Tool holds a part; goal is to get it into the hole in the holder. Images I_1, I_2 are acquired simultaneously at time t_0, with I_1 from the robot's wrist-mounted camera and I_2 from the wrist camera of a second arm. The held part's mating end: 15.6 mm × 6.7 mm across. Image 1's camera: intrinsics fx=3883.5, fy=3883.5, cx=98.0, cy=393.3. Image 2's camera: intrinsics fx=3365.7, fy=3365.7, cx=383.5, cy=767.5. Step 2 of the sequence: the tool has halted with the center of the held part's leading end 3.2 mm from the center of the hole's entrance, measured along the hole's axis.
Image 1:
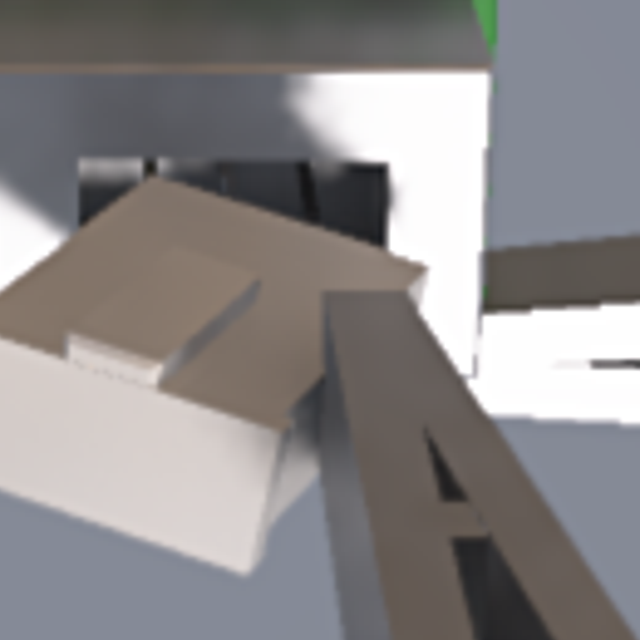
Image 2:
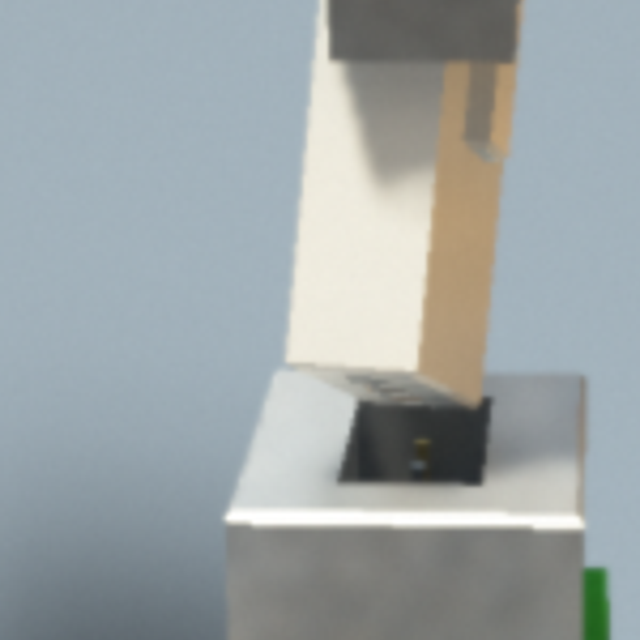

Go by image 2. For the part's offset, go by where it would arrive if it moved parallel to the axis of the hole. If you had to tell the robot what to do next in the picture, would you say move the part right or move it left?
I'd say move it right.
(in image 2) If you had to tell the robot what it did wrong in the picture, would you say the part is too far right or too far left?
I'd say it's too far left.
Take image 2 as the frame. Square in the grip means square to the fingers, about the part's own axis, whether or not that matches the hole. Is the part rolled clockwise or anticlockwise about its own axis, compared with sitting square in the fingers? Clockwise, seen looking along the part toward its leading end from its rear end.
clockwise
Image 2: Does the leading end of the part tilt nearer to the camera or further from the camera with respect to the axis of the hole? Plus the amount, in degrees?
21° nearer
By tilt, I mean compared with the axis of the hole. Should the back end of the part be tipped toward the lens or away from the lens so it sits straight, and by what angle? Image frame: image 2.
Toward the lens, 21°
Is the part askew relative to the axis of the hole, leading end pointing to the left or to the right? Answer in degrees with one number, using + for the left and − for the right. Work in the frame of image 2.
6
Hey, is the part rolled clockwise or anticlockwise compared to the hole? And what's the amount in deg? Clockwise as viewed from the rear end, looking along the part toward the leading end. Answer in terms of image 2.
11° clockwise
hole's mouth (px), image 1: (234, 227)
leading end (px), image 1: (279, 277)
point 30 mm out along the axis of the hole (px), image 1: (264, 466)
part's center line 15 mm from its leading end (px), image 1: (182, 363)
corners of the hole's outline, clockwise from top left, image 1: (79, 161), (391, 160), (387, 292), (79, 292)
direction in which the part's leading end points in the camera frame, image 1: [0.35, -0.30, 0.88]
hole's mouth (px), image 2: (418, 438)
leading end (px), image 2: (386, 389)
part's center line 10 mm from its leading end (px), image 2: (404, 197)
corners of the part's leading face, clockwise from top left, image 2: (285, 367), (415, 376), (480, 410), (360, 401)
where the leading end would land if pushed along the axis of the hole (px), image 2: (386, 449)
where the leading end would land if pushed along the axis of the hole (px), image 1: (275, 254)
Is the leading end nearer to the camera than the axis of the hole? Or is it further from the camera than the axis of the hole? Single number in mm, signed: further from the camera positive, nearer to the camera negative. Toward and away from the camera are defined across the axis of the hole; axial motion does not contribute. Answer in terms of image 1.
1.8
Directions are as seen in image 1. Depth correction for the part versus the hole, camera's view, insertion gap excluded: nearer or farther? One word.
nearer
